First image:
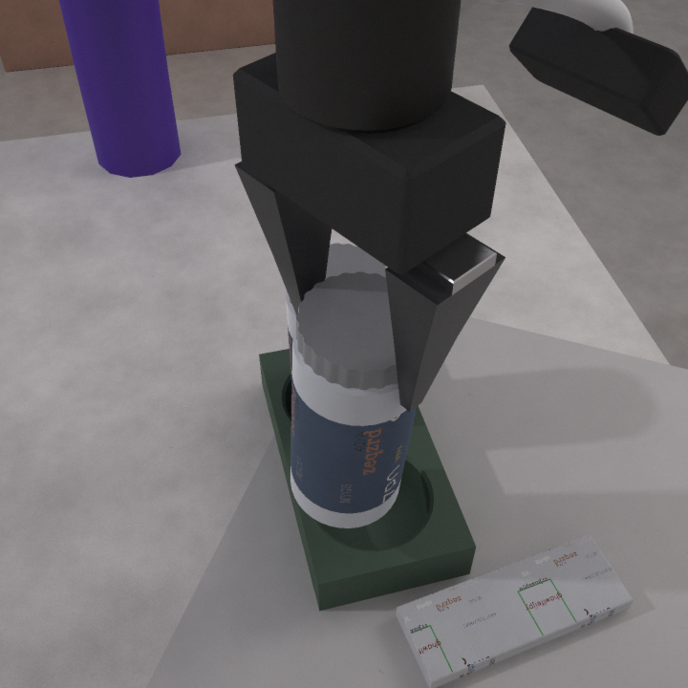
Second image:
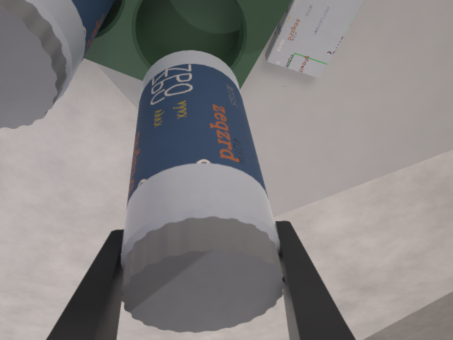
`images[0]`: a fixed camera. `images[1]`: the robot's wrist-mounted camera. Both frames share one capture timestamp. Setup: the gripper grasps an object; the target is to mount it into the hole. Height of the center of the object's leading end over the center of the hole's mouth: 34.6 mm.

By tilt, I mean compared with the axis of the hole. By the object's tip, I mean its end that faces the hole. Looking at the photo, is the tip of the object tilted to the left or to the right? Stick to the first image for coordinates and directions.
To the left.

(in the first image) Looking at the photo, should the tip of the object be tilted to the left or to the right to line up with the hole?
To the right.

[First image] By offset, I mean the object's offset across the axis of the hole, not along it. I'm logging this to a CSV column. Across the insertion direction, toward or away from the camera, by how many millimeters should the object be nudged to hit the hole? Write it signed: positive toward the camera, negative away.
-13.9

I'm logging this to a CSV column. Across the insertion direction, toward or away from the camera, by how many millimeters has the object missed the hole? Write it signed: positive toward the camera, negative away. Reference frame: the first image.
13.9

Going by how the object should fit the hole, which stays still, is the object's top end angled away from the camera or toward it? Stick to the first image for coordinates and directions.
The top end is angled 3 degrees toward the camera.
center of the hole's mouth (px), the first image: (371, 495)
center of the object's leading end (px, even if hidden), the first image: (344, 480)
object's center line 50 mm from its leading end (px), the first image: (351, 426)
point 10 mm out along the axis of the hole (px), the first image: (371, 485)
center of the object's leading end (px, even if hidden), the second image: (190, 95)
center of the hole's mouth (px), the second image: (189, 36)
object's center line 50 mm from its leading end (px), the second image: (194, 150)
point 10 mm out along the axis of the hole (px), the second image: (189, 43)
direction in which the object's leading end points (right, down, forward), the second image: [-0.11, -0.68, 0.72]
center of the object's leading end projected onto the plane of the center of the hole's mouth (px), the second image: (192, 66)
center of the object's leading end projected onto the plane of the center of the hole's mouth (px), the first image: (344, 516)
